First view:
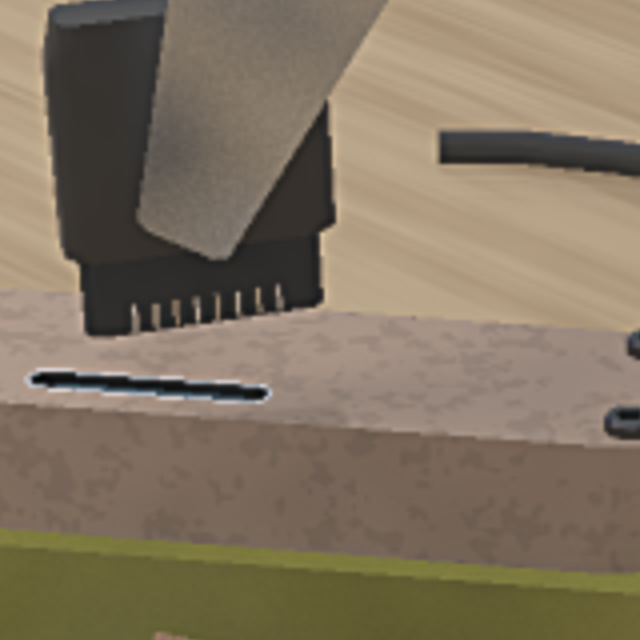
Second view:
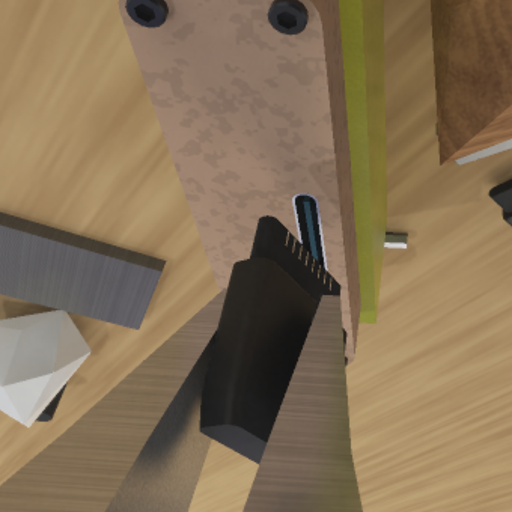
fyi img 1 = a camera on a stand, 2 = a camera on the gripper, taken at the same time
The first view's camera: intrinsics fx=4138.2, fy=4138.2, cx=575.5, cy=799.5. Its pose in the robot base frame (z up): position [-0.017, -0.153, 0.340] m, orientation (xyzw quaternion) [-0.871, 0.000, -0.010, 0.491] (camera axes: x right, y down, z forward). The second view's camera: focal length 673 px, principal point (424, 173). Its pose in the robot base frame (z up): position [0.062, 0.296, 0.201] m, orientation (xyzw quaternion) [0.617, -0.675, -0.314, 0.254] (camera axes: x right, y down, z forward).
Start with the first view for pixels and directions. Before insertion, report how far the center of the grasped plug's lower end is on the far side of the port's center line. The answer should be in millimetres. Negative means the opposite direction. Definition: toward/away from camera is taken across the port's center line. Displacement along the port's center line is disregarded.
-2

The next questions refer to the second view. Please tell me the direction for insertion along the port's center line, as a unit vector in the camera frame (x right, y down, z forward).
[0.04, -0.74, 0.67]

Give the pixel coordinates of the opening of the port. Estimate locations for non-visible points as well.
(311, 237)

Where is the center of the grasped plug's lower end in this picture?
(302, 255)

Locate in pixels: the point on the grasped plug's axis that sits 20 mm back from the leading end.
(288, 338)

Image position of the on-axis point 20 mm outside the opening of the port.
(296, 309)

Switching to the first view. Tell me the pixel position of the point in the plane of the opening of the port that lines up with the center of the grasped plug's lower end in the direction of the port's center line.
(207, 392)

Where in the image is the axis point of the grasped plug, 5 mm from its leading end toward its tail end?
(202, 282)

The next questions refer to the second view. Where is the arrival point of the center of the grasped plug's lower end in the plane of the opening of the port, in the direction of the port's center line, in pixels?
(310, 217)

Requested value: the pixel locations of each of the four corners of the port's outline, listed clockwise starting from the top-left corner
(293, 195), (315, 196), (325, 274), (307, 273)

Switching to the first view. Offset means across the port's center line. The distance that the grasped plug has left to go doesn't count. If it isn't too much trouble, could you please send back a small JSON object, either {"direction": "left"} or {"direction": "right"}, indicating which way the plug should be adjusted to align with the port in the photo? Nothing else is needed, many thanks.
{"direction": "left"}

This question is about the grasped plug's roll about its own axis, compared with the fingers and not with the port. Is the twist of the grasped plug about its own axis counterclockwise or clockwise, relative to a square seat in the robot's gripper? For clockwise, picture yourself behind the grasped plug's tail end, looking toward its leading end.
Counterclockwise

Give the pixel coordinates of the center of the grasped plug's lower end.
(205, 317)

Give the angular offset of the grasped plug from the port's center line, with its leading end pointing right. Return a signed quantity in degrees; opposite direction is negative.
2.4

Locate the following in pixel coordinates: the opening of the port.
(148, 386)

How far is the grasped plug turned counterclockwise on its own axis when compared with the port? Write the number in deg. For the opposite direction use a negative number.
24.0

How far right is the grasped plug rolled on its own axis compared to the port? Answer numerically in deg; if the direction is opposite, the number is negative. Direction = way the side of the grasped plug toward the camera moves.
24.0

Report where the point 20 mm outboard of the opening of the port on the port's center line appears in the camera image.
(142, 246)

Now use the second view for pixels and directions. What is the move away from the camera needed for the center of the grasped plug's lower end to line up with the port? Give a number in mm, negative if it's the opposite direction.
8

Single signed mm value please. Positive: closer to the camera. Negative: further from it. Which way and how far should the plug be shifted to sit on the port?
-8
